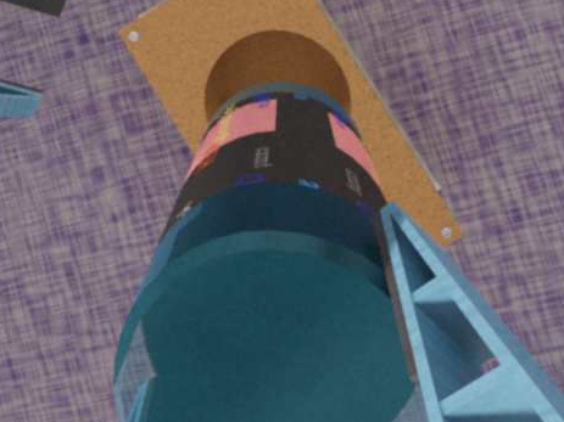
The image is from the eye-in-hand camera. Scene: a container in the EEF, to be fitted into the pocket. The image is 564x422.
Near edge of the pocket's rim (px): [278, 30]
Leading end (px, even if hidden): [282, 161]

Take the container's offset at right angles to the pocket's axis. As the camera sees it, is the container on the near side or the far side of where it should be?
the far side
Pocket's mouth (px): [276, 102]
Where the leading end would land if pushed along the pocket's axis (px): [283, 109]
